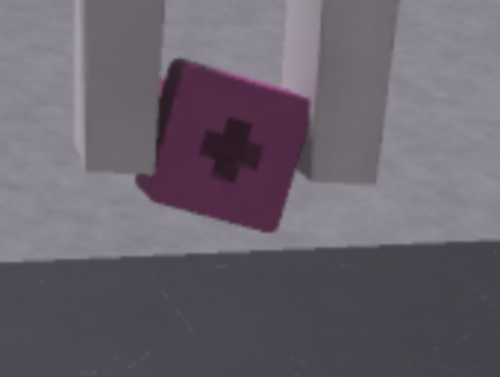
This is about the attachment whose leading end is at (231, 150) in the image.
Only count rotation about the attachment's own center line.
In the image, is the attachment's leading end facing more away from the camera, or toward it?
toward
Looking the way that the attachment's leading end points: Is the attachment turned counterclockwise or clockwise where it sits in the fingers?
counterclockwise
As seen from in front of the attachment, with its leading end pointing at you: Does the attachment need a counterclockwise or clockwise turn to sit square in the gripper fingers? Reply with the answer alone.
counterclockwise
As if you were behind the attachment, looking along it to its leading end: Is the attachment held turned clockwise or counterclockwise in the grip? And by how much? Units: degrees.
13 degrees counterclockwise
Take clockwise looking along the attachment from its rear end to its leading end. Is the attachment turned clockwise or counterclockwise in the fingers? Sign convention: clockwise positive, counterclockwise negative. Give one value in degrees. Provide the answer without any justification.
-13
